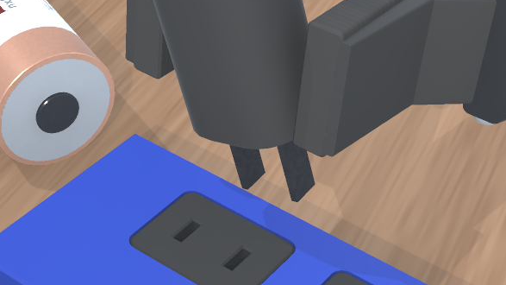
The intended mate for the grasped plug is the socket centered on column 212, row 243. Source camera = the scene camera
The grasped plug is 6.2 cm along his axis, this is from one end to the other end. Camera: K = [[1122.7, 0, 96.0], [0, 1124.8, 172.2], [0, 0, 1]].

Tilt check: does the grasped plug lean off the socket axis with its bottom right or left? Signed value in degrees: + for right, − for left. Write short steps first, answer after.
Bottom at x=278, y=187
30 mm back along its center line: x=244, y=63
If it were straight, that would be at x=296, y=66
The difference has a component of 51.7 px left
At about 5.3 px/mm, that's 51.7 / 5.3 = 9.8 mm
Its back end leans asin(9.8 / 30) = 19° that way, so its bottom points right
Final answer: 19
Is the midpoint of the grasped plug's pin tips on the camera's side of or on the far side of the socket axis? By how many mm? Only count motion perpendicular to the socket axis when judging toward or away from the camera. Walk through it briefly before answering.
Bottom at x=278, y=187, socket at x=212, y=243
Gap along the axis ≈ 7.9 mm
Pushed straight in, it lands at x=274, y=216
Its miss has a component of 35.0 px away from the camera
Scale that way ≈ 3.23 px/mm
Offset = 35.0 / 3.23 = 10.8 mm
Final answer: 10.8 mm to the far side
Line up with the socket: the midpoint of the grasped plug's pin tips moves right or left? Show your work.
Bottom at x=278, y=187, socket at x=212, y=243
Gap along the axis ≈ 7.9 mm
Pushed straight in, it lands at x=274, y=216
Its miss has a component of 58.5 px right
Scale that way ≈ 4.86 px/mm
Offset = 58.5 / 4.86 = 12.0 mm
Final answer: Left
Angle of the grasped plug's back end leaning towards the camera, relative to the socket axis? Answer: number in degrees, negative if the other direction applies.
-3
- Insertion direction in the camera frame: [-0.01, 0.77, 0.64]
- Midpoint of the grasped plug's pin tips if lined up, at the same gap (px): x=214, y=214
